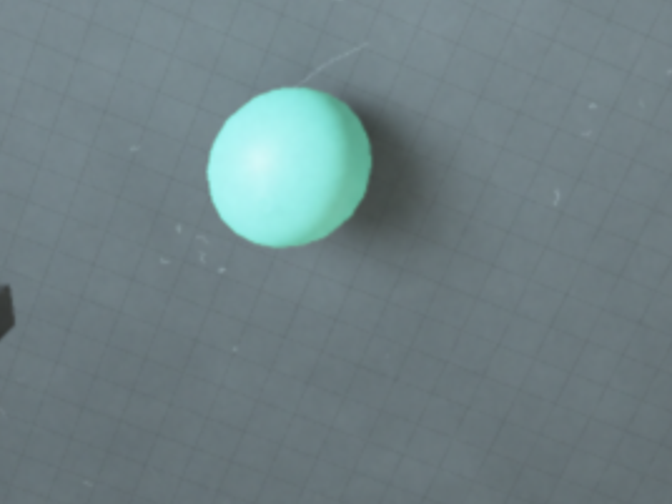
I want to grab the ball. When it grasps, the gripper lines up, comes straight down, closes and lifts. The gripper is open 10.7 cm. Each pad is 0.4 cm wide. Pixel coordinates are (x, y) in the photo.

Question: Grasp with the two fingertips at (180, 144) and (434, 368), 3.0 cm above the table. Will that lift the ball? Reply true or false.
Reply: false
